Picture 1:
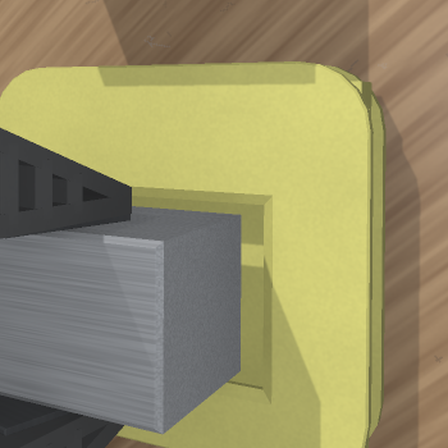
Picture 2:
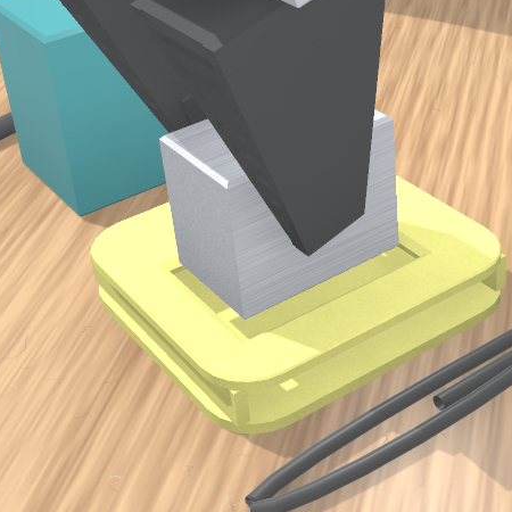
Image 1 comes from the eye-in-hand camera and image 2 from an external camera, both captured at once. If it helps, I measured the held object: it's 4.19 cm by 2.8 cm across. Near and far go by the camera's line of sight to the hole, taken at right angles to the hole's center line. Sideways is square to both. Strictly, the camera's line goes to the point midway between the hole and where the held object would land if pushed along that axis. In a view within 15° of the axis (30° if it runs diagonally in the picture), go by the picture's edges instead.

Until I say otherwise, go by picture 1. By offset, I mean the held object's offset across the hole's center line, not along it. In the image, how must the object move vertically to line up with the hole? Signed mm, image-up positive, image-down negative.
-1.1 mm
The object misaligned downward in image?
No
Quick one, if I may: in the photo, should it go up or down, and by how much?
Down, 1.1 mm
